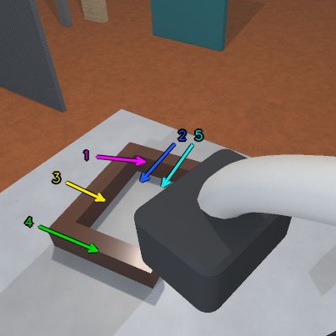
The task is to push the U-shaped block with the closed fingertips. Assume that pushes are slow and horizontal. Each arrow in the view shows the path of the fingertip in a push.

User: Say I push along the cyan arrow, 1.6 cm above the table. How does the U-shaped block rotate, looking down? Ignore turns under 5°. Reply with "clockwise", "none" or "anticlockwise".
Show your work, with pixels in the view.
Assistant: The push goes from (192, 145) to (162, 185).
In the view, it goes mostly down.
The center of mass is at (126, 199).
The push's line passes right of the center of mass.
Pushing down, right of the center of mass, turns it clockwise.
Answer: clockwise
